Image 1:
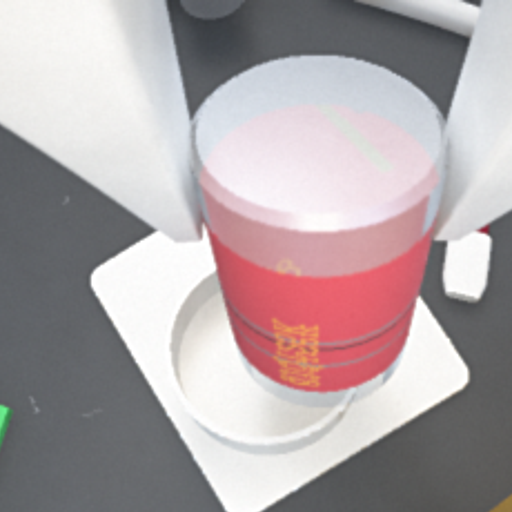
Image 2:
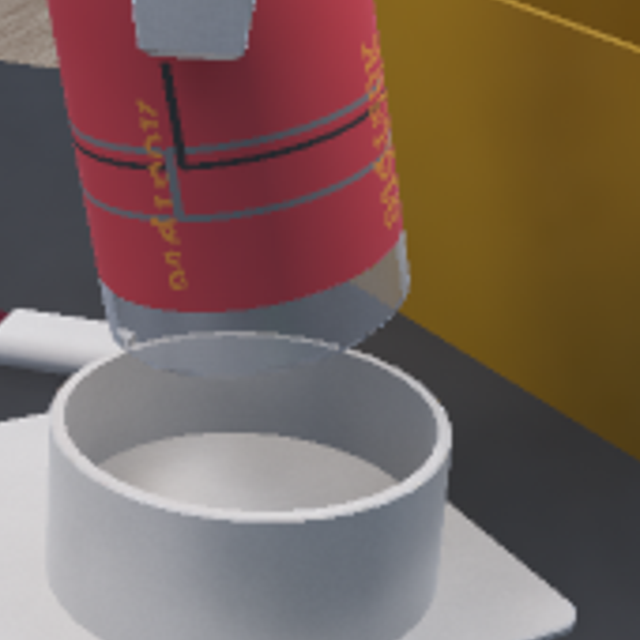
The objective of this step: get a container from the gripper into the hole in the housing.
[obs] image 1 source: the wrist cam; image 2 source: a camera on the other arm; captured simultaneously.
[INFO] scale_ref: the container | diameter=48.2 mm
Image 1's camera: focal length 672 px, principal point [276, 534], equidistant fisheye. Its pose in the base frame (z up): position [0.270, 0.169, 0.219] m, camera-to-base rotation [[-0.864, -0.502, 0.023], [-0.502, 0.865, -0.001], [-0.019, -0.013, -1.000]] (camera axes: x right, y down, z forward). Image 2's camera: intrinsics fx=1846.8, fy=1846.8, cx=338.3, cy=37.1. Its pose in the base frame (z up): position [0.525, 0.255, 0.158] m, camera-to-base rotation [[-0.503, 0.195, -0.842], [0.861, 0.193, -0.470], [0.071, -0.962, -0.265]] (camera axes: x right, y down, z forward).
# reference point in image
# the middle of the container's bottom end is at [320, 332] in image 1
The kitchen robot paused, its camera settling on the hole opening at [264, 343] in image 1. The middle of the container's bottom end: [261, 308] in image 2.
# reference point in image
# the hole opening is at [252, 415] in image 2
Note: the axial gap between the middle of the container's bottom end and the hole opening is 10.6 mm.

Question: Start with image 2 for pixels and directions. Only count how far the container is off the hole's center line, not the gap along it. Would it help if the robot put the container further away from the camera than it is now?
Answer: No
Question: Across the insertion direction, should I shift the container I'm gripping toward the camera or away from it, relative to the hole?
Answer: I should shift it toward the camera.
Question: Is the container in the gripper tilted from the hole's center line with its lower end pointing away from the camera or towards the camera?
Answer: away
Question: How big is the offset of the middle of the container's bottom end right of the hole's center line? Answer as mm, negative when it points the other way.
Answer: 0.3
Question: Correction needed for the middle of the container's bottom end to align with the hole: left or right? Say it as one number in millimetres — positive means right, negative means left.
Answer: -0.3
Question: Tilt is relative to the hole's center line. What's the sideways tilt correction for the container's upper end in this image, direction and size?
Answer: Right, 12°
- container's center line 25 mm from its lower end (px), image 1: [320, 283]
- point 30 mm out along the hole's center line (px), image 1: [260, 308]
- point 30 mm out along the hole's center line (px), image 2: [264, 231]
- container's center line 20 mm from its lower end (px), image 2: [242, 193]
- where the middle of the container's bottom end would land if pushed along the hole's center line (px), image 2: [257, 369]
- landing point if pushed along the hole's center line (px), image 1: [319, 343]
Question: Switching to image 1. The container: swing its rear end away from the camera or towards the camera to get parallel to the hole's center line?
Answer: towards
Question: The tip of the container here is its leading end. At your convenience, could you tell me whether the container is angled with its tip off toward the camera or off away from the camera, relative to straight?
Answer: Toward
